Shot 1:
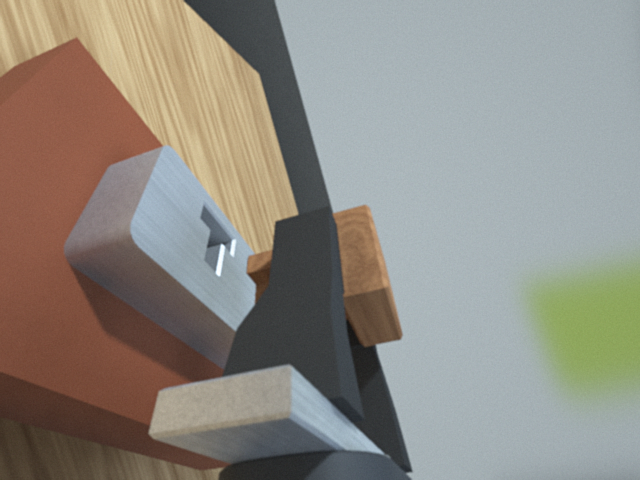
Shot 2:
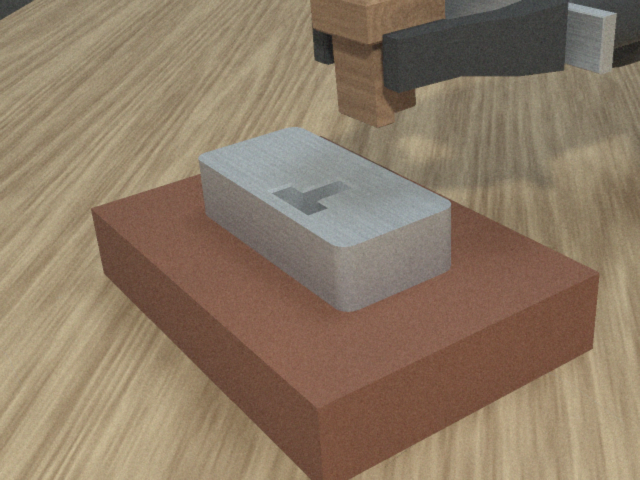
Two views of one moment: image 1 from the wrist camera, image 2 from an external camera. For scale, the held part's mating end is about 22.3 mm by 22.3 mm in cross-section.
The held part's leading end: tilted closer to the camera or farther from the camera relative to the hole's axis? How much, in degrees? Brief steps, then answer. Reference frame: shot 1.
If it were straight, the held part would be seen about 66° from end-on
It's seen about 68° from end-on
Its rear end leans 68 - 66 = 2° farther from the camera, so its leading end points closer to the camera
Final answer: 2° closer
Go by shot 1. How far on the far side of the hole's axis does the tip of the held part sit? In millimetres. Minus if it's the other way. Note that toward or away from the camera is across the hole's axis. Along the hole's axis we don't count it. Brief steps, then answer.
Shot 1: leading end at [259, 301], hole at [216, 243]
Shot 2: leading end at [383, 112], hole at [318, 191]
Let g be the gap along the axis, d the offset away from shot 1's camera, and s the offset downward in shot 1
s ≈ 24.4 mm
In shot 1 it looks 7.6 mm out along the axis: 0.88 g + 0.47 d - 0.04 s = 7.6
In shot 2 it looks 24.5 mm across the axis (right is positive): -0.96 d + 0.28 s = 24.5
Solving: g = 19.6 mm, d = -18.4 mm
Final answer: -18.4
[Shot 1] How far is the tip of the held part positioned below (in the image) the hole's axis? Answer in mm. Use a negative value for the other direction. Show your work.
Leading end at [259, 301], hole at [216, 243]
Gap along the axis ≈ 19.6 mm
Pushed straight in, it lands at [207, 313]
Its miss has a component of 65.5 px down in the image
Scale that way ≈ 2.68 px/mm
Offset = 65.5 / 2.68 = 24.4 mm
Final answer: 24.4
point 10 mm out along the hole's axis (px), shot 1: [239, 237]
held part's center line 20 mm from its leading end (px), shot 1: [315, 288]
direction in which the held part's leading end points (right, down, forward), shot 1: [-0.95, 0.25, 0.18]
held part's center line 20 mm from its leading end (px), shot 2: [380, 56]
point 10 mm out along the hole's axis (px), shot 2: [316, 164]
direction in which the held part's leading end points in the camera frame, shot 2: [0.09, 0.88, 0.46]
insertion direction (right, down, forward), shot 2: [0.06, 0.88, 0.47]
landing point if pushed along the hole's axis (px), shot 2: [385, 164]
